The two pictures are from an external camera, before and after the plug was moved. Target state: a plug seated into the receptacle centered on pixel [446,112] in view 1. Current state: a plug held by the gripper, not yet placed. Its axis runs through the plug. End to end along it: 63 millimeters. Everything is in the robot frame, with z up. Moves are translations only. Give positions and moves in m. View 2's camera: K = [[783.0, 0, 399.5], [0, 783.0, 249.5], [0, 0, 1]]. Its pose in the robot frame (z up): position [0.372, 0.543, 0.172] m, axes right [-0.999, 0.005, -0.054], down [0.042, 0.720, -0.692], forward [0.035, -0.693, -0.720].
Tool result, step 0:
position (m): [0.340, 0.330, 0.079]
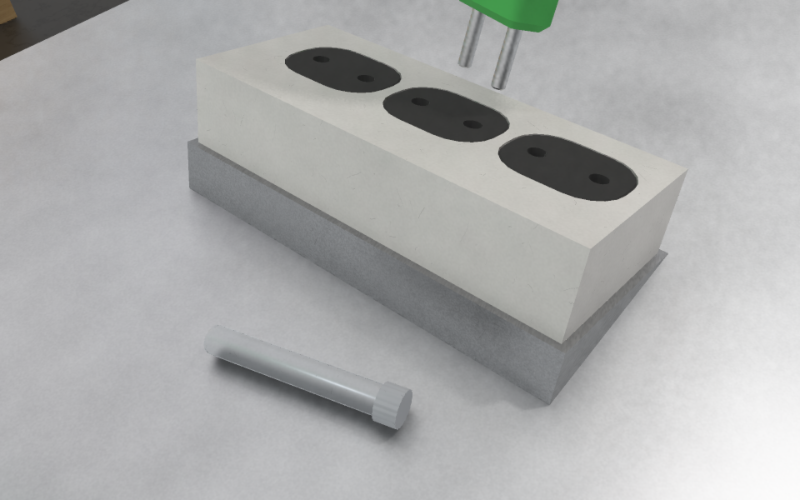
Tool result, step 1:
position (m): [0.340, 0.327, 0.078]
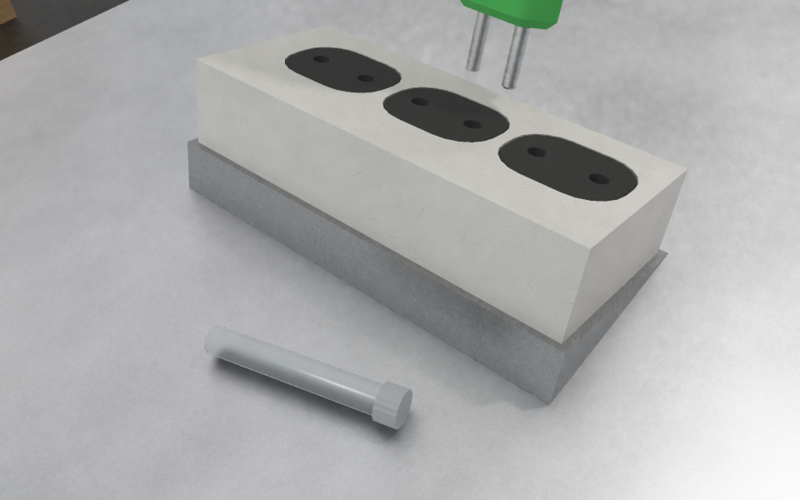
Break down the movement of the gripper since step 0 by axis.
[0.000, -0.003, -0.001]
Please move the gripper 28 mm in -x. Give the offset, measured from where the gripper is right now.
[-0.028, 0.000, 0.000]
